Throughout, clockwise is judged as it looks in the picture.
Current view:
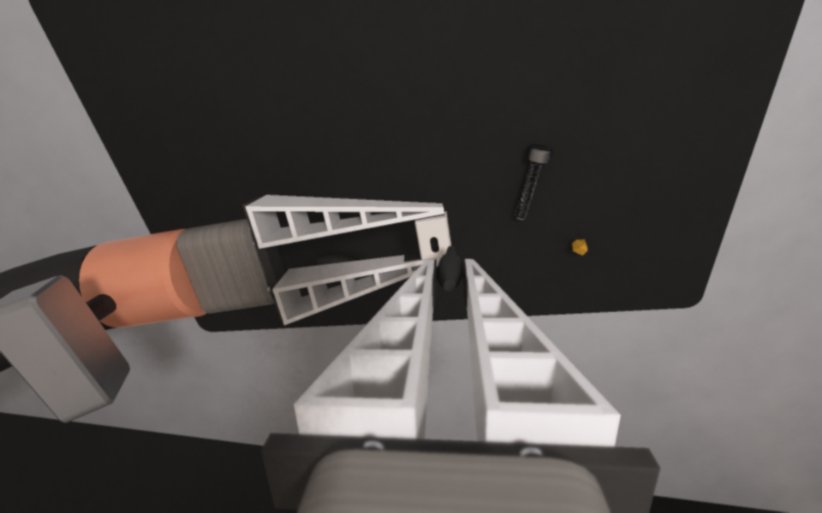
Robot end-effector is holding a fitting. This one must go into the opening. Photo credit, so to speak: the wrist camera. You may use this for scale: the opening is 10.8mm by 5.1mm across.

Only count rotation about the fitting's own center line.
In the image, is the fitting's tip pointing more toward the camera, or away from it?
away
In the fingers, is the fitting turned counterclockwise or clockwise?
clockwise
